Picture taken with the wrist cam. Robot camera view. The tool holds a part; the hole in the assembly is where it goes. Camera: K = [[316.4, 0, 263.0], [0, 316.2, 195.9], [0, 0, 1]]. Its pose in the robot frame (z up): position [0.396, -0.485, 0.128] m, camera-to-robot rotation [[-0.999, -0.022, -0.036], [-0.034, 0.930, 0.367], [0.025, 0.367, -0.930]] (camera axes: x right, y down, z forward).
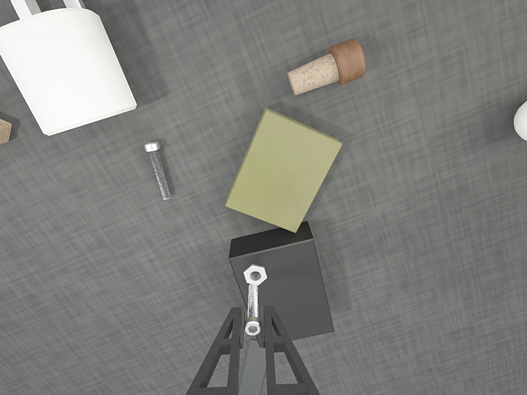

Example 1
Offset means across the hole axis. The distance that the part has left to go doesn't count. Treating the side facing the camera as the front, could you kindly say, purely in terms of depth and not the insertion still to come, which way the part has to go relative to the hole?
Toward the front

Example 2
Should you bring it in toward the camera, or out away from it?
In toward the camera

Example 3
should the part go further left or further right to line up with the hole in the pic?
further right

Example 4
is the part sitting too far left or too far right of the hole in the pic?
too far left

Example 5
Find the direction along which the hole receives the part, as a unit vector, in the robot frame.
[0.00, 0.00, -1.00]

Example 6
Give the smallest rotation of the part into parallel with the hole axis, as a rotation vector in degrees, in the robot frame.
[-3, 0, 0]

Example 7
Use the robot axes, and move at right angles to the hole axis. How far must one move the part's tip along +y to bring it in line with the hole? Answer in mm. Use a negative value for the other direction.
-2

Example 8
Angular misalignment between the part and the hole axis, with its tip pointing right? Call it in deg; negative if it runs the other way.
0.1

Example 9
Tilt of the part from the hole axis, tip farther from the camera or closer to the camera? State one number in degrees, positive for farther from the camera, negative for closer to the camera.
3.0

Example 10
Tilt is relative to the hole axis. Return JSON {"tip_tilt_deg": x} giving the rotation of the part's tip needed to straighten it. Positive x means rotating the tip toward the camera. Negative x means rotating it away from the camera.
{"tip_tilt_deg": 3.0}

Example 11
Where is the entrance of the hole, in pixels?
(255, 276)

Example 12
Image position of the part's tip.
(253, 286)

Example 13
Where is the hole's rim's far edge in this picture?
(255, 280)

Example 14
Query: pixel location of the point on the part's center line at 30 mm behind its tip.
(252, 325)

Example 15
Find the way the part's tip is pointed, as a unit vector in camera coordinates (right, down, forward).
[-0.02, -0.32, 0.95]

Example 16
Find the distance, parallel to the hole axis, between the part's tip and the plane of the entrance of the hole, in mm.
7 mm

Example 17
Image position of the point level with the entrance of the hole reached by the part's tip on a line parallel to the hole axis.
(253, 279)
